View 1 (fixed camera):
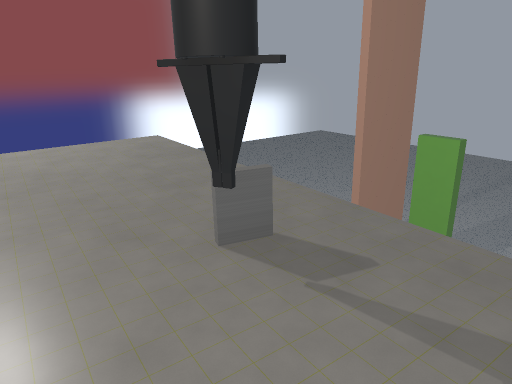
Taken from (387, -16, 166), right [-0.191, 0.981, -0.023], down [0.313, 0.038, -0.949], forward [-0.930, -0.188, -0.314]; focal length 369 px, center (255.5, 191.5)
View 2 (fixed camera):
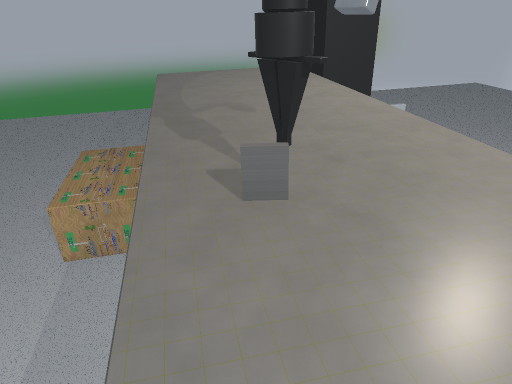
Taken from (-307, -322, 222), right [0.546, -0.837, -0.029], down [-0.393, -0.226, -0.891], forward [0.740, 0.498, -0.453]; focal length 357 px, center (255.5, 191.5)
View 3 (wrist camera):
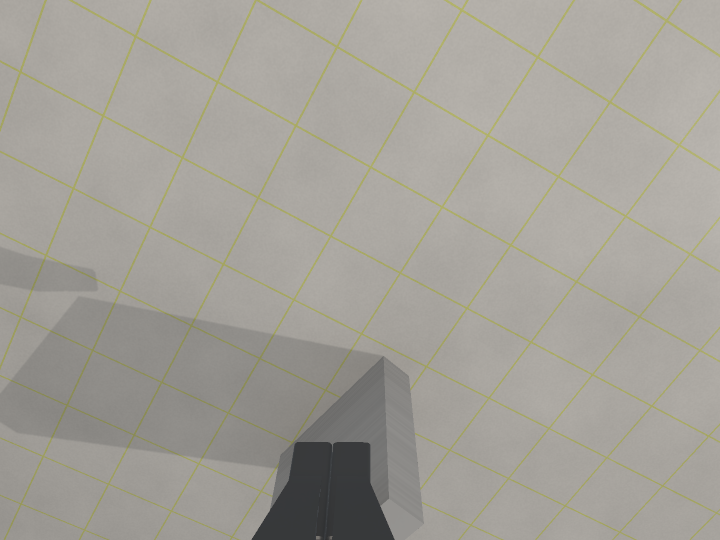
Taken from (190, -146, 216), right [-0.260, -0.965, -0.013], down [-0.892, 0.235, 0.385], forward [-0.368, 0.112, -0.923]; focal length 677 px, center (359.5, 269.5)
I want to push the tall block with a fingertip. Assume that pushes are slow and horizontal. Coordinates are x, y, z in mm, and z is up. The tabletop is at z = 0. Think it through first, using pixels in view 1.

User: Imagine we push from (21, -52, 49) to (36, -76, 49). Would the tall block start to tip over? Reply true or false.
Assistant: Center of mass: (243, 204)
Path: (291, 187) to (266, 191)
The push is 49 mm up, and the edge of the base is 30 mm past the center of mass.
Tipping takes table friction over about 0.6, and most tables have less.
Answer: false
